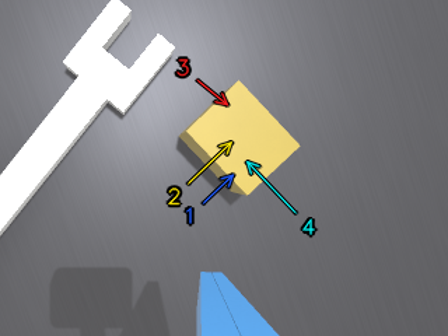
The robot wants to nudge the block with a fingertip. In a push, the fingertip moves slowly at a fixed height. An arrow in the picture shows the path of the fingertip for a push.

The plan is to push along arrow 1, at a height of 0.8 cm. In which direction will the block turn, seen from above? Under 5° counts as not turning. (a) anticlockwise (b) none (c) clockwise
a
